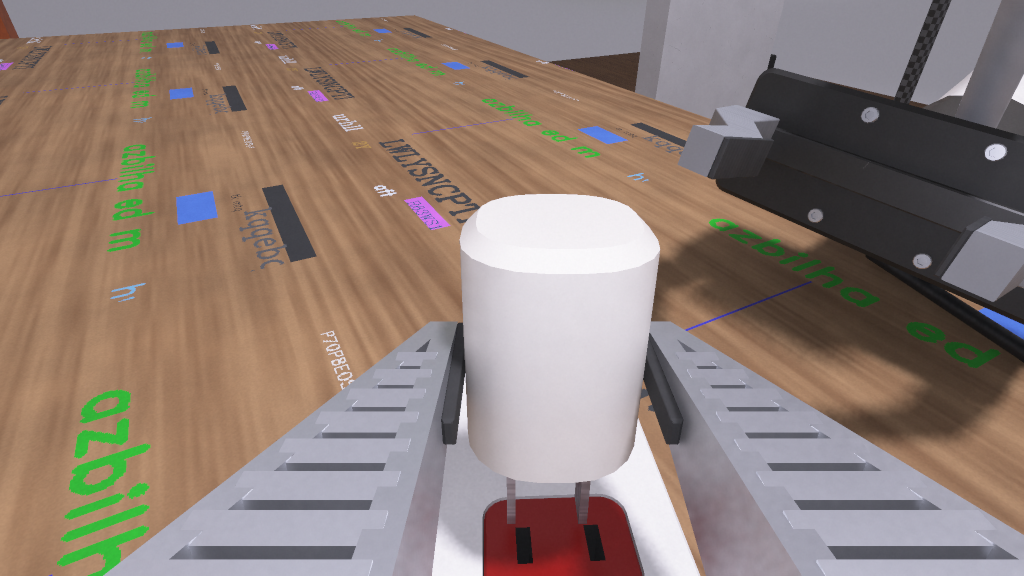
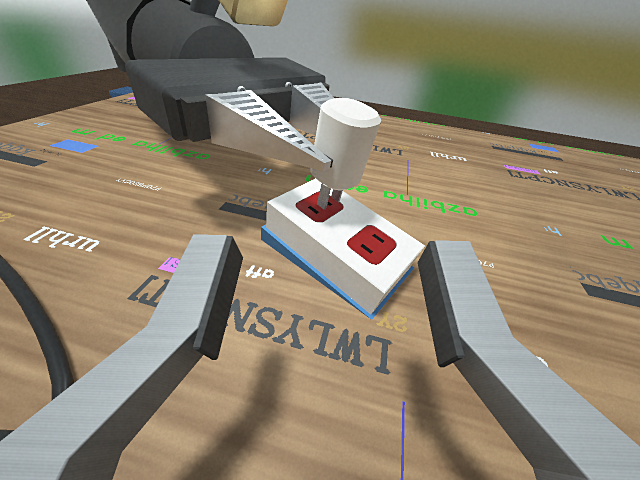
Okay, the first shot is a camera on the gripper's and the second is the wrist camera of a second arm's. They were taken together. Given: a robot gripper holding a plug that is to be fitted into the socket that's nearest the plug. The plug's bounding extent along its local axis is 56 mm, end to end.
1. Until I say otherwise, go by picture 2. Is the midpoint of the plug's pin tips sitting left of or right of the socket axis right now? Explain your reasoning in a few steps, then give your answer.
Tip at (328, 203), socket at (320, 205)
Gap along the axis ≈ 3.7 mm
Pushed straight in, it lands at (327, 207)
Its miss has a component of 7.2 px right
Scale that way ≈ 1.6 px/mm
Offset = 7.2 / 1.6 = 4.5 mm
Final answer: Right
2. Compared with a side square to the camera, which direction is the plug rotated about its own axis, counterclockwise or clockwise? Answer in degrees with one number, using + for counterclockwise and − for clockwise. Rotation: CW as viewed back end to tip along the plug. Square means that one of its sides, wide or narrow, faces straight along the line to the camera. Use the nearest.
-34
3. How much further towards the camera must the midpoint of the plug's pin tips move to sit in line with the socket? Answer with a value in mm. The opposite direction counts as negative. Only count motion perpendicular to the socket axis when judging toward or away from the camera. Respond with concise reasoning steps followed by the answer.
Picture 2: tip at (328, 203), socket at (320, 205)
Picture 1: tip at (545, 511), socket at (559, 543)
Let g be the gap along the axis, d the offset away from picture 2's camera, and s the offset to the right in picture 2
s ≈ 4.5 mm
In picture 2 it looks 2.7 mm out along the axis: 0.78 g + 0.62 d - 0.01 s = 2.7
In picture 1 it looks 5.1 mm out along the axis: 0.63 g - 0.52 d + 0.58 s = 5.1
Solving: g = 3.7 mm, d = -0.3 mm
Final answer: -0.3
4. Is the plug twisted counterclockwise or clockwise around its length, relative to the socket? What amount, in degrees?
Clockwise, 3 degrees
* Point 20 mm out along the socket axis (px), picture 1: (564, 459)
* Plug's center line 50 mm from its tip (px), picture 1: (556, 260)
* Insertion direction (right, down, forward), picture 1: [0.00, 0.90, 0.44]
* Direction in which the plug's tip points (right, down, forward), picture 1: [0.00, 0.90, 0.44]
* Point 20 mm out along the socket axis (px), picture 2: (326, 178)
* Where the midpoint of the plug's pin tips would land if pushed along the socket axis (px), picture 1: (545, 525)
